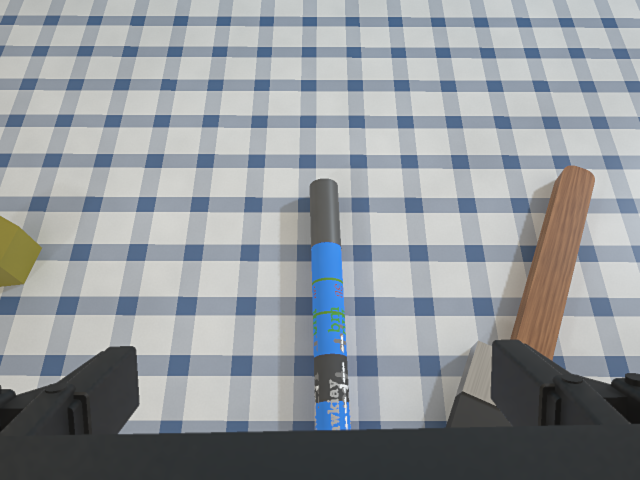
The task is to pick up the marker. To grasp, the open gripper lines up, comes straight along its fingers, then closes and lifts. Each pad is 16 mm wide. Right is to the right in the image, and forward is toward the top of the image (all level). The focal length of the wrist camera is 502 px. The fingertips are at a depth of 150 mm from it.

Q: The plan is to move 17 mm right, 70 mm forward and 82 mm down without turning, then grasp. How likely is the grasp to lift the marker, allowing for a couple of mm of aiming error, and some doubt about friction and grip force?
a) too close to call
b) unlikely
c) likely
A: a

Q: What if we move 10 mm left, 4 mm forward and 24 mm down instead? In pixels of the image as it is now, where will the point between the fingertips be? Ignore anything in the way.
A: (286, 375)

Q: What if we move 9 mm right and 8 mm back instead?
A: (345, 401)

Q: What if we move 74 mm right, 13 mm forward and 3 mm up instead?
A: (558, 328)

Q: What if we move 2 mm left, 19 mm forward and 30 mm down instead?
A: (311, 338)
